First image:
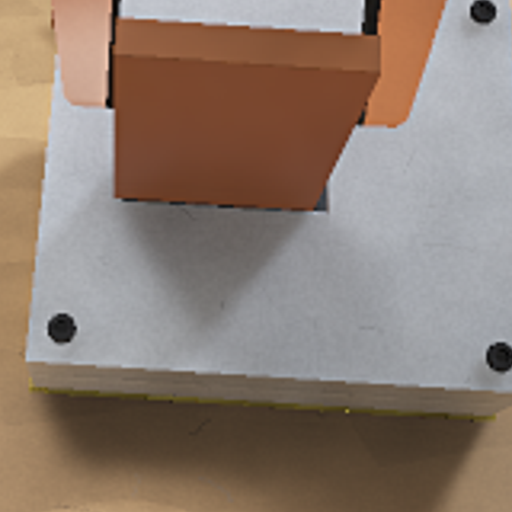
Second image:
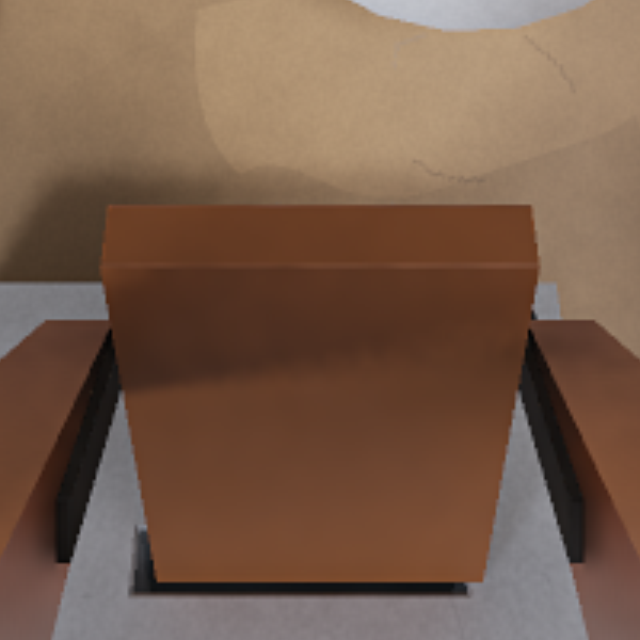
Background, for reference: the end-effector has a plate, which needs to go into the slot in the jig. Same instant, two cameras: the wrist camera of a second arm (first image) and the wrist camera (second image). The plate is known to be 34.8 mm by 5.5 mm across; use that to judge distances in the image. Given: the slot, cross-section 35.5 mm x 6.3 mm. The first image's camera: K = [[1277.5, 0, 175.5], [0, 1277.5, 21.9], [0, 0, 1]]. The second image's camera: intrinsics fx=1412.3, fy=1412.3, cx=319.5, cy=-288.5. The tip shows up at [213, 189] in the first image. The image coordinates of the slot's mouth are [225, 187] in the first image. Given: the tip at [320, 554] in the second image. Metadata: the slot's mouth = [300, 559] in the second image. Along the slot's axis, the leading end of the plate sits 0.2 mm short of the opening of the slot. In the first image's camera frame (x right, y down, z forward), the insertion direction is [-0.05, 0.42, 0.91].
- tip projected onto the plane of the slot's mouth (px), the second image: [320, 555]

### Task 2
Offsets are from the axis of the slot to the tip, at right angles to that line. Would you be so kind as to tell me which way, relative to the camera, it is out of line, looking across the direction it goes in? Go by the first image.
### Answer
Toward the camera

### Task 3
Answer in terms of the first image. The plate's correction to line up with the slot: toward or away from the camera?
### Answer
Away
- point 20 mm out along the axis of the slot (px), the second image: [298, 477]
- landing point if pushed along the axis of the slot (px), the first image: [213, 189]
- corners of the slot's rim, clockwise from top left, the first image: [125, 163], [327, 177], [326, 212], [123, 198]
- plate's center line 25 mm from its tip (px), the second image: [320, 448]
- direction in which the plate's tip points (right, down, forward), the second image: [0.00, 0.78, 0.62]
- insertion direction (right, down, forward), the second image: [0.00, 0.78, 0.62]
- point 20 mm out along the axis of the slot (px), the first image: [236, 150]
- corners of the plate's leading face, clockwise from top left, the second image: [161, 527], [478, 527], [483, 582], [156, 582]
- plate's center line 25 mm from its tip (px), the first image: [225, 141]

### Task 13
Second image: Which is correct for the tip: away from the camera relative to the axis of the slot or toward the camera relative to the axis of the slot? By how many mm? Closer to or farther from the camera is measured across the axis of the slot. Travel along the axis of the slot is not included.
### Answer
0.4 mm away
